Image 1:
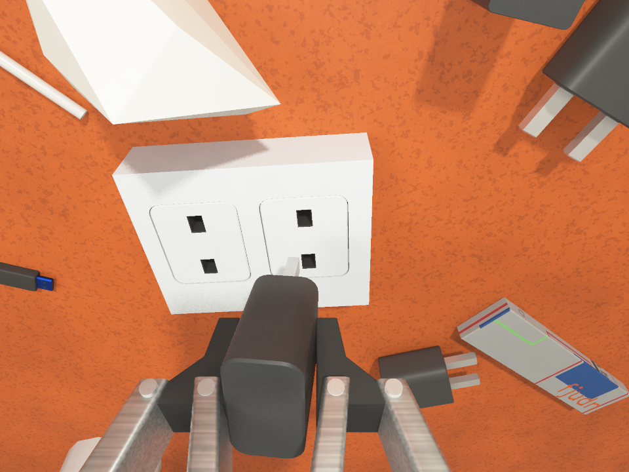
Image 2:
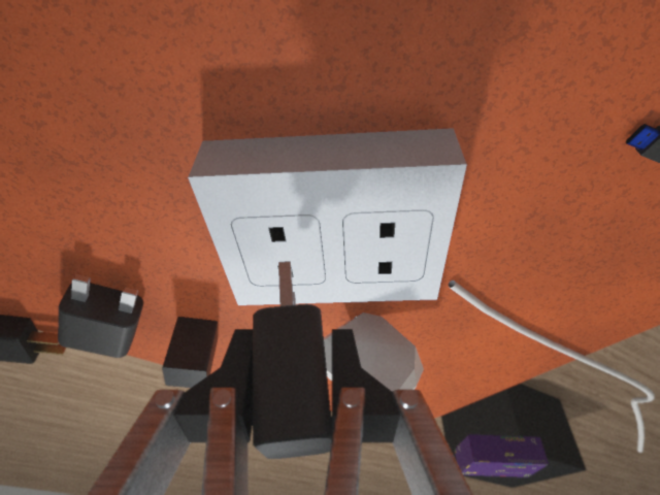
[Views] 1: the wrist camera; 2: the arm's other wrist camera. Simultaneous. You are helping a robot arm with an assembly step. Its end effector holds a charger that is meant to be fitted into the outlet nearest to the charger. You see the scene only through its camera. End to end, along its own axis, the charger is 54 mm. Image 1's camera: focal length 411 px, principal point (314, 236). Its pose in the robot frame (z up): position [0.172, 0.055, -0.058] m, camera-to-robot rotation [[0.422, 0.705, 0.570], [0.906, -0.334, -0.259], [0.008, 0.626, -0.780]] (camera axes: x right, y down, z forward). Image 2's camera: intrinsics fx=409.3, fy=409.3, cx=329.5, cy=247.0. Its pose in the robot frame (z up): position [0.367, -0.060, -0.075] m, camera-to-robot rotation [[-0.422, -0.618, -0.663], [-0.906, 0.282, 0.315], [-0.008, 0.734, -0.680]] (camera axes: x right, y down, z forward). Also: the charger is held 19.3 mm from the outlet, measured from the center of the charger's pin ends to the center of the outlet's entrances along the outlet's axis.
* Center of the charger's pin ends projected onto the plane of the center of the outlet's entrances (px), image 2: (291, 241)
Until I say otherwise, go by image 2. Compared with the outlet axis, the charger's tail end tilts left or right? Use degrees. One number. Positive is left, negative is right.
-8
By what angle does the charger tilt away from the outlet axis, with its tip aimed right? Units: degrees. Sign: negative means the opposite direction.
-8
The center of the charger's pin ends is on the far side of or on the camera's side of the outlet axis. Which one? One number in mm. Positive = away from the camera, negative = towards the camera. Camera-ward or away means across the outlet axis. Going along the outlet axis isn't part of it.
-7.8
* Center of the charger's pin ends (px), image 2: (287, 280)
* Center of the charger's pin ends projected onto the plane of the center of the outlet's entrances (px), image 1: (296, 254)
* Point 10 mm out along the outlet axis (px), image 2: (279, 273)
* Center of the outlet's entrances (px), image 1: (306, 240)
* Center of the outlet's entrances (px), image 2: (281, 253)
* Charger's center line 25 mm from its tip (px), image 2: (291, 349)
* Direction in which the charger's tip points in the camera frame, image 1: [0.10, -0.48, 0.87]
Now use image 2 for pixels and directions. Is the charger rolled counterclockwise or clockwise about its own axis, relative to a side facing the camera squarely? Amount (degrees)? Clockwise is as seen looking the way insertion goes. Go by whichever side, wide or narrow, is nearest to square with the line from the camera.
3 deg counterclockwise
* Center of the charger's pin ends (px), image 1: (294, 288)
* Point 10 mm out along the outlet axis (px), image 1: (306, 257)
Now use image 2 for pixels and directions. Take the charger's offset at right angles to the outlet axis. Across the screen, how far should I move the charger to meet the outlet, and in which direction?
3.3 mm to the left
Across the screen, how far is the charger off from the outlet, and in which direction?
3.3 mm to the right
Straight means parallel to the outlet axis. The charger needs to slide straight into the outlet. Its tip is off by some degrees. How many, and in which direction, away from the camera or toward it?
9 degrees, toward the camera.
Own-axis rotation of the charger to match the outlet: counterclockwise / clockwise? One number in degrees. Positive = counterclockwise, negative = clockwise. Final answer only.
4
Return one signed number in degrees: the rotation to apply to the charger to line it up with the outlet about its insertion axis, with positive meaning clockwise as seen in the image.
-4
